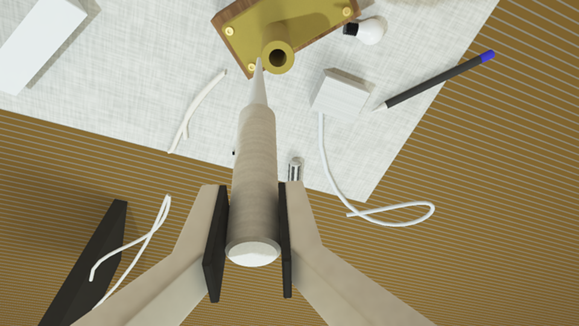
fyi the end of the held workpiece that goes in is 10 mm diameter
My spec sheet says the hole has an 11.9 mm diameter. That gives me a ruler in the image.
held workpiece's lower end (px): [259, 59]
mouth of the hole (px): [277, 58]
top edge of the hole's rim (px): [277, 48]
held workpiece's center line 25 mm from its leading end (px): [258, 83]
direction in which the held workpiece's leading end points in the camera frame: [-0.06, -0.70, 0.72]
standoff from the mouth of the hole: 41.8 mm
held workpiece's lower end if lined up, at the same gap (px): [280, 80]
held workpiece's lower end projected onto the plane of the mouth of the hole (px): [260, 39]
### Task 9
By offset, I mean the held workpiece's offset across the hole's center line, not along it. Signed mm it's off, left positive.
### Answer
10.8 mm
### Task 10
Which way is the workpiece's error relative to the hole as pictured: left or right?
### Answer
Left
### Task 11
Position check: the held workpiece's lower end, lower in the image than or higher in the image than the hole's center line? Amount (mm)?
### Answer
11.7 mm higher
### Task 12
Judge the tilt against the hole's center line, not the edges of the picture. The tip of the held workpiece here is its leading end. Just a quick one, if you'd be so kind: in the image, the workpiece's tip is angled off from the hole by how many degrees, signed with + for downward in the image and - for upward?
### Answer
-9.5°
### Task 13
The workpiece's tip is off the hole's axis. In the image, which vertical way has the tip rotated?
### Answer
Up
